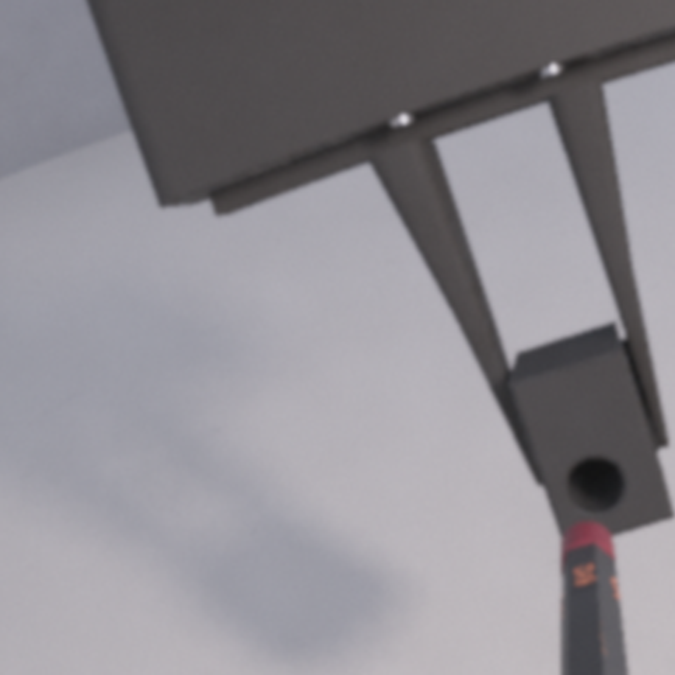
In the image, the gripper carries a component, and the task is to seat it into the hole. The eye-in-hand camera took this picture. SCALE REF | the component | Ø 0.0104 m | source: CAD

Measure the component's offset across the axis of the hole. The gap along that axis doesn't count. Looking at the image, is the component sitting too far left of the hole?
Yes

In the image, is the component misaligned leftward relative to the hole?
Yes

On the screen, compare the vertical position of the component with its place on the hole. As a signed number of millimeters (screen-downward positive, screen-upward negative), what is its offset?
+3.1 mm

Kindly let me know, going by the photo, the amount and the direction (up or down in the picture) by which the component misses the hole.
Down, 3.1 mm
